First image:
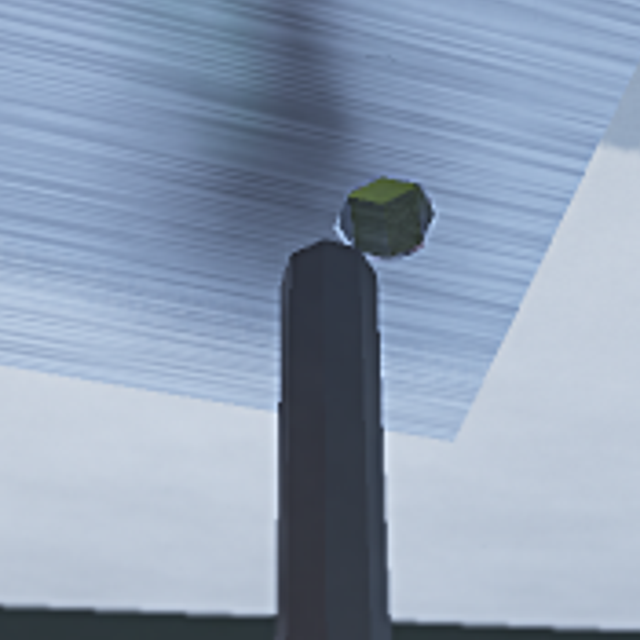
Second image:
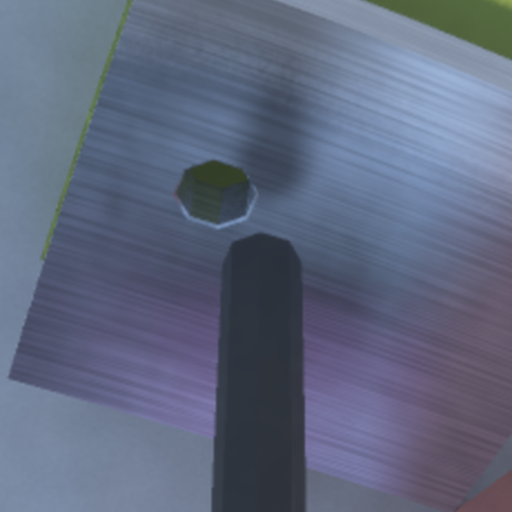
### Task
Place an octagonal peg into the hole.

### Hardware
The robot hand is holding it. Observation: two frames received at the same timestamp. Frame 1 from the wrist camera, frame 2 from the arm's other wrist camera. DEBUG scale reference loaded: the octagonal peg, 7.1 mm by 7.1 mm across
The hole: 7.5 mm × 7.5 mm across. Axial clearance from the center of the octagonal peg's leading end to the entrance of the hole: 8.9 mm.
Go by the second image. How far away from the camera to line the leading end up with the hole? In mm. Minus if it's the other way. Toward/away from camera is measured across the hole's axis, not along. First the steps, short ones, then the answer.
The second image: leading end at (261, 263), hole at (215, 194)
The first image: leading end at (328, 280), hole at (386, 221)
Let g be the gap along the axis, d the offset away from the second image's camera, and s the offset to the right in the second image
s ≈ 5.4 mm
In the second image it looks 5.9 mm out along the axis: 0.55 g + 0.83 d - 0.03 s = 5.9
In the first image it looks 3.6 mm out along the axis: 0.62 g - 0.77 d - 0.14 s = 3.6
Solving: g = 8.8 mm, d = 1.5 mm
Final answer: -1.5
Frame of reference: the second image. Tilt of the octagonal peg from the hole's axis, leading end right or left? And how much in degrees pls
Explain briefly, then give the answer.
Leading end at (261, 263)
30 mm back along its center line: (258, 495)
If it were straight, that would be at (239, 483)
The difference has a component of 21.2 px right
At about 12.43 px/mm, that's 21.2 / 12.43 = 1.7 mm
Its back end leans asin(1.7 / 30) = 3° that way, so its leading end points left
Final answer: left, 3 deg
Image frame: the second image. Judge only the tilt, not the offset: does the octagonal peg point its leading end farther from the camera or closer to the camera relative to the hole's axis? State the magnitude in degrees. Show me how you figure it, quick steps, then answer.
If it were straight, the octagonal peg would be seen about 36° from end-on
It's seen about 39° from end-on
Its back end leans 39 - 36 = 3° farther from the camera, so its leading end points closer to the camera
Final answer: closer, 3 deg
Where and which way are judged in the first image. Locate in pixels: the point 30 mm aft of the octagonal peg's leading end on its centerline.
(332, 563)
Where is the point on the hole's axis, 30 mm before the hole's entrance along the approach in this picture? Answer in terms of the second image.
(184, 389)
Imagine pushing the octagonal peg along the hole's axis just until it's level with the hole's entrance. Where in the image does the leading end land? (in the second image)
(267, 212)
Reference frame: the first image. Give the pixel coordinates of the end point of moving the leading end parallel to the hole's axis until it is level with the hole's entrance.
(322, 207)
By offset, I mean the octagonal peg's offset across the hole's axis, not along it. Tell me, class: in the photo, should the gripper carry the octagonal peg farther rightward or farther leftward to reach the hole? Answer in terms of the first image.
It should carry it farther rightward.
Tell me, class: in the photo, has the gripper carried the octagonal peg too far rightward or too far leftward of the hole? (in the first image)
It has carried it too far leftward.
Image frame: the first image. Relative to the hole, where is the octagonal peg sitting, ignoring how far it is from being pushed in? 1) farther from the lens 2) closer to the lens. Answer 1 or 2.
2
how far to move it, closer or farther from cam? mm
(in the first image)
farther, 2.2 mm
